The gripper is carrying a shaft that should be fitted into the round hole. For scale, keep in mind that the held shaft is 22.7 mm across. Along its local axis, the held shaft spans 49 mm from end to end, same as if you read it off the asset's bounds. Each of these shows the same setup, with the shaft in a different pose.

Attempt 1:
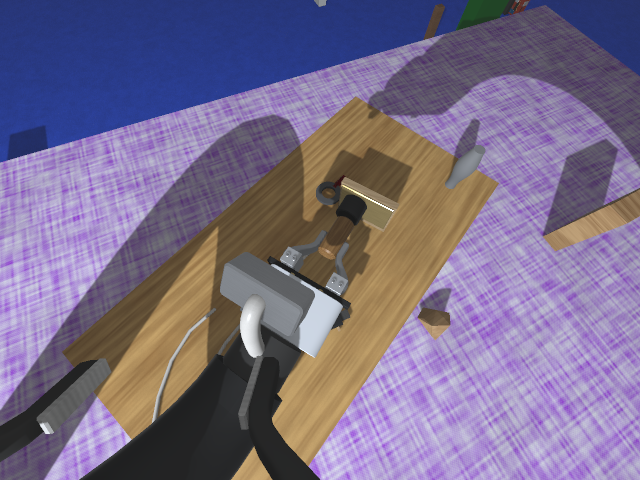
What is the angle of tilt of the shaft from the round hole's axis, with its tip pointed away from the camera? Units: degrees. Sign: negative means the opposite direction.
0.0
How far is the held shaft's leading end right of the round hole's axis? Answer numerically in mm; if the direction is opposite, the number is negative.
1.9
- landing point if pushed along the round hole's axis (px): (348, 218)
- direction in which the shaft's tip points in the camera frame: [0.50, -0.80, 0.34]

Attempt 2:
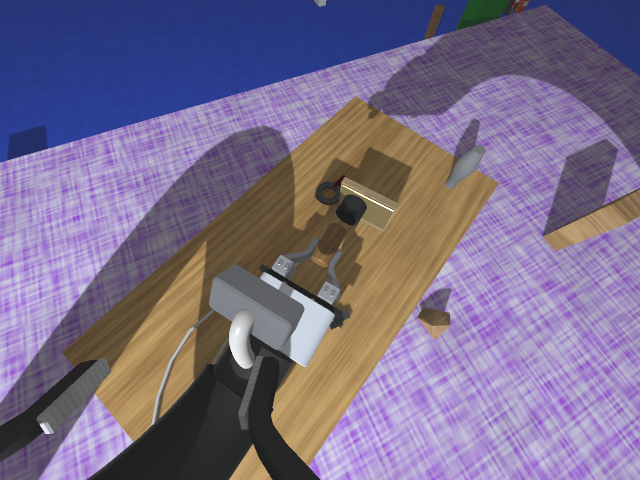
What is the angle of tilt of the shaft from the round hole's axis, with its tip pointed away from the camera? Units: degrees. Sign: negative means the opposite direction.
-4.4
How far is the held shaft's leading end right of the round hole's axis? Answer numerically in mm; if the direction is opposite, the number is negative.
-1.7
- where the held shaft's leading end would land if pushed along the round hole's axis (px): (345, 217)
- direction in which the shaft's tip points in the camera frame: [0.48, -0.84, 0.26]

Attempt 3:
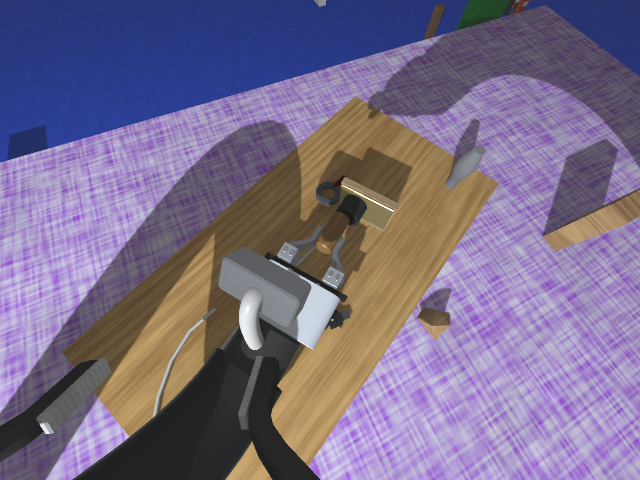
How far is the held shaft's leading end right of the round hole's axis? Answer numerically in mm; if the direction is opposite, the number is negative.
-5.5
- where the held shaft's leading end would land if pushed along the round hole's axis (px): (342, 216)
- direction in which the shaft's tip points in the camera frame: [0.48, -0.81, 0.34]

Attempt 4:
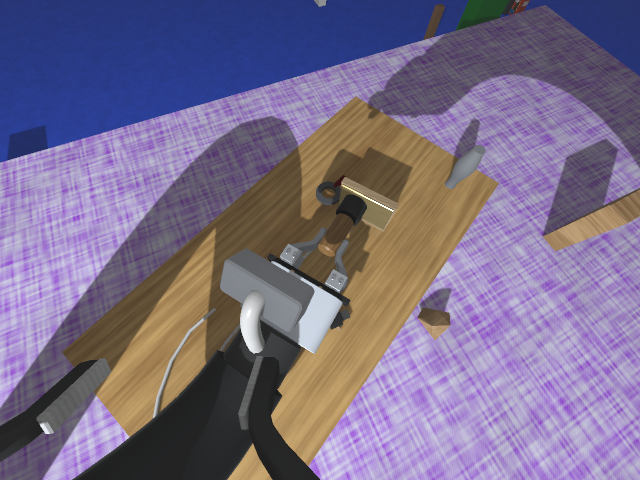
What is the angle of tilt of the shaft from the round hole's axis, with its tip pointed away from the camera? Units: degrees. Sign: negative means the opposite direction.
0.0
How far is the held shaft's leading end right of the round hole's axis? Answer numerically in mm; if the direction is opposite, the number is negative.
0.0
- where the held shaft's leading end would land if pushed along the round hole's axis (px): (346, 217)
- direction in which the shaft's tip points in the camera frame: [0.50, -0.80, 0.34]

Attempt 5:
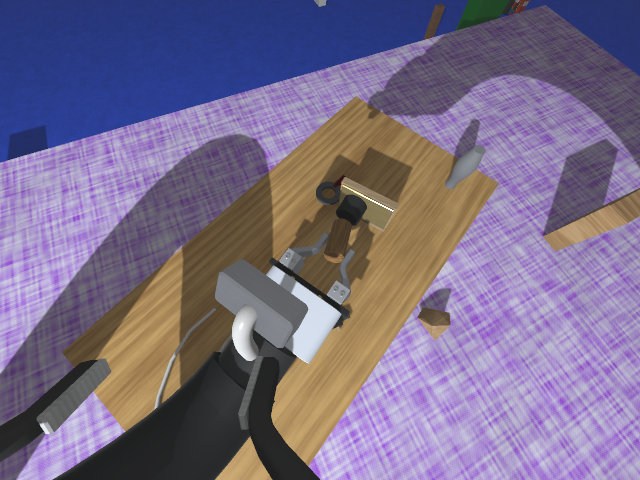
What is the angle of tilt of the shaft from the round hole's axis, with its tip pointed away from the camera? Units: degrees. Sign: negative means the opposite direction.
14.4
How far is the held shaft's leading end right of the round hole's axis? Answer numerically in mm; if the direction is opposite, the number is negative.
-0.1
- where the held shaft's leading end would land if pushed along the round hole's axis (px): (346, 217)
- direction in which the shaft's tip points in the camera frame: [0.24, -0.80, 0.54]

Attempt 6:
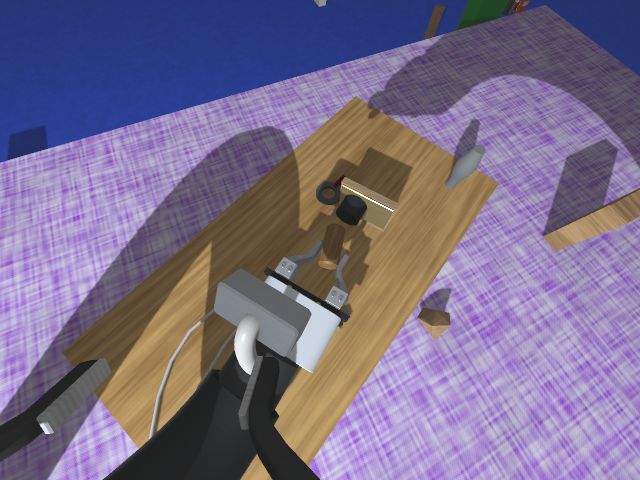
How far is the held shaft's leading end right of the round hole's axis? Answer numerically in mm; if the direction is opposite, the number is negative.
-4.0
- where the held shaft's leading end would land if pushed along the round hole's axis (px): (343, 216)
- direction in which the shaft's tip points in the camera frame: [0.21, -0.90, 0.38]

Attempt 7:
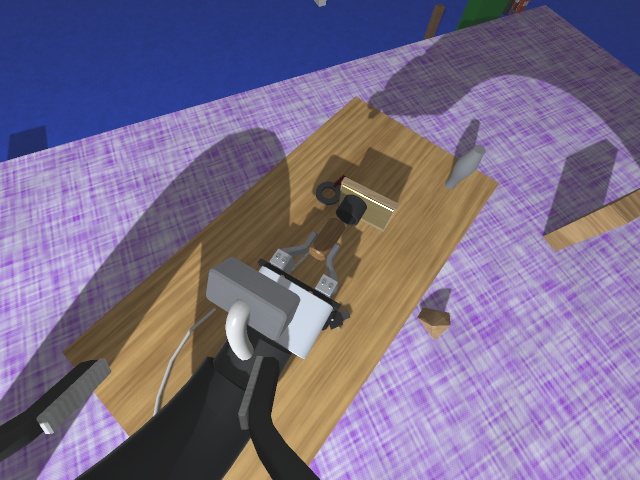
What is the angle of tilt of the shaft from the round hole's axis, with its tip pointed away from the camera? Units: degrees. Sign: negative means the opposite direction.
1.6
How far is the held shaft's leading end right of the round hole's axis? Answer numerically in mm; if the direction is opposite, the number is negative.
-5.3
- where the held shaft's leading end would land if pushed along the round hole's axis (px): (342, 216)
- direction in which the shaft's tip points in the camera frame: [0.52, -0.77, 0.36]

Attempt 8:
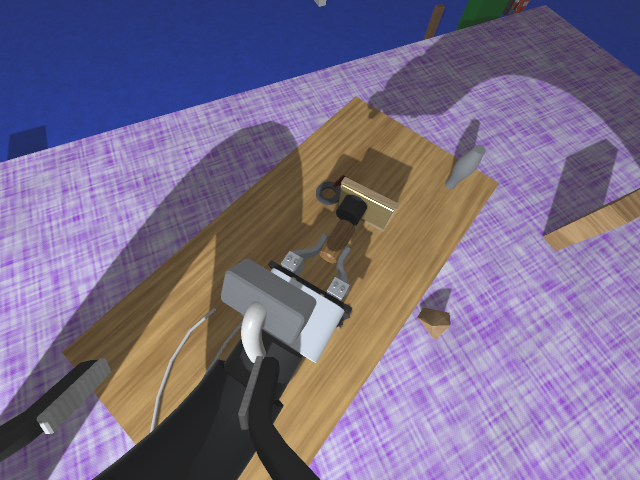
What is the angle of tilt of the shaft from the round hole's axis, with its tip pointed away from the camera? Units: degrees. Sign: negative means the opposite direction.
0.0
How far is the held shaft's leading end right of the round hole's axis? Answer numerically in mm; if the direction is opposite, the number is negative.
5.4
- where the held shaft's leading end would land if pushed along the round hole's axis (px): (350, 219)
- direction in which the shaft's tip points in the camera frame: [0.50, -0.80, 0.34]
